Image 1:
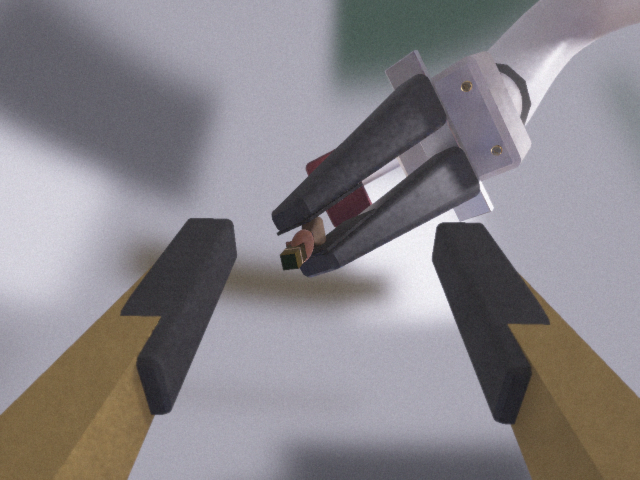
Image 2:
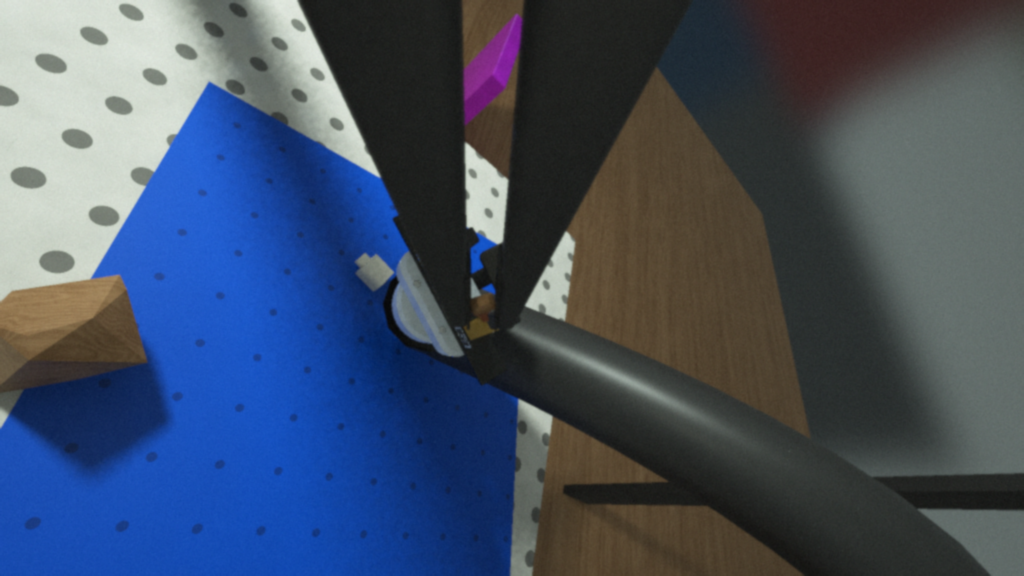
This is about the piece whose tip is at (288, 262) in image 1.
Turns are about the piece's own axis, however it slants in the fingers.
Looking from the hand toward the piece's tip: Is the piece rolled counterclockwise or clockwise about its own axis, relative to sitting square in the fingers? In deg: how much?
19° counterclockwise
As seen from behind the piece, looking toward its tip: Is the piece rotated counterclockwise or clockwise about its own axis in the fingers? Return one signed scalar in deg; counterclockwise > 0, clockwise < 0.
19
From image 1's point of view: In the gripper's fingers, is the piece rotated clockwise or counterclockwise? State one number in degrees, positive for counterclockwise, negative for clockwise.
-19
